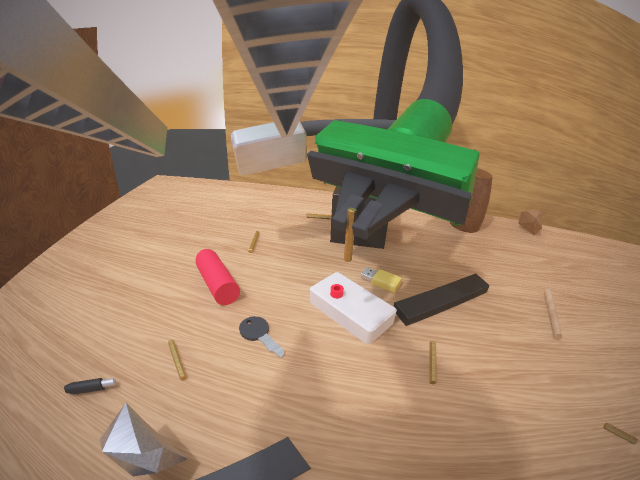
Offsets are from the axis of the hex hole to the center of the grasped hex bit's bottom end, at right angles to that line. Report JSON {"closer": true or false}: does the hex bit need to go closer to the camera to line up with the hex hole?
{"closer": false}
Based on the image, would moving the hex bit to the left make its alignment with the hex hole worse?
No
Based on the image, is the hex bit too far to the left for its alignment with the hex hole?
No
